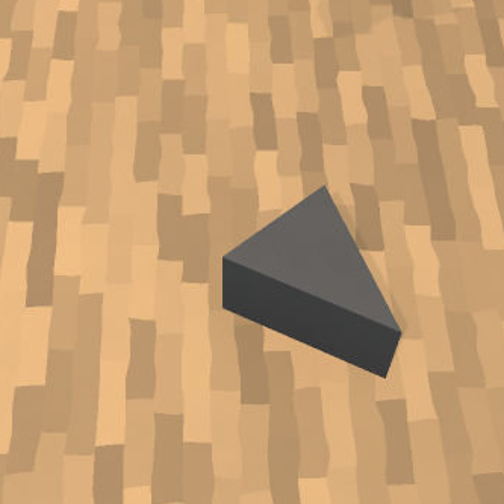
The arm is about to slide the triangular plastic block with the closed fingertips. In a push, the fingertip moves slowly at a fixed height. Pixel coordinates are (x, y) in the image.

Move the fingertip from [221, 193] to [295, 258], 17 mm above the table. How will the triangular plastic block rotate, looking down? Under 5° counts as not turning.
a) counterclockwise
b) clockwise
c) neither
c
